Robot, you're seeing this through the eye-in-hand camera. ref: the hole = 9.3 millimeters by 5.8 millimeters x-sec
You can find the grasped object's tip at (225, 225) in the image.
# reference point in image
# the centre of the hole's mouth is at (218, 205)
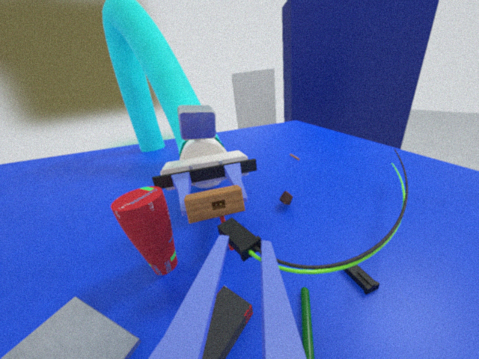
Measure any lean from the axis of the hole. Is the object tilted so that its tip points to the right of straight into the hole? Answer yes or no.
no
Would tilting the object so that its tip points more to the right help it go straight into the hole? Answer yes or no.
yes
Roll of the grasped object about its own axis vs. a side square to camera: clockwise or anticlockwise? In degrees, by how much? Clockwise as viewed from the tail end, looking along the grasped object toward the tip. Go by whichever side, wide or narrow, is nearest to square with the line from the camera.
clockwise, 25.6°
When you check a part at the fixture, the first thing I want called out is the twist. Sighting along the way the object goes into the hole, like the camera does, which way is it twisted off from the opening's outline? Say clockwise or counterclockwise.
counterclockwise
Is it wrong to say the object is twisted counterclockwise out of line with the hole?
No
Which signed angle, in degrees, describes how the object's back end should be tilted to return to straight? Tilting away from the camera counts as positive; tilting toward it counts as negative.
-20.0°
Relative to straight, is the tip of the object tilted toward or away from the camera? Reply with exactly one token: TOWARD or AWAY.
TOWARD
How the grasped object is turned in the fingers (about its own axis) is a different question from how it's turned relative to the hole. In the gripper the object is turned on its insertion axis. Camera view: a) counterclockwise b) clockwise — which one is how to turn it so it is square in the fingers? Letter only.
b
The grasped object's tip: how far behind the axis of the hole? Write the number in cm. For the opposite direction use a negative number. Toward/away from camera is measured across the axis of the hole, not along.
0.21
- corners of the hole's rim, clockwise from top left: (211, 202), (224, 199), (226, 207), (212, 210)
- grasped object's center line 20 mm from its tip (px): (250, 248)
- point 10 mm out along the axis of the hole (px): (220, 209)
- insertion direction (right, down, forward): [-0.20, -0.12, 0.97]
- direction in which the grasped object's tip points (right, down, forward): [-0.60, -0.29, 0.75]
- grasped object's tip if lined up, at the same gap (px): (224, 221)
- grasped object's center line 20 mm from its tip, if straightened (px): (231, 243)
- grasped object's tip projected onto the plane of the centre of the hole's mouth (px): (219, 208)
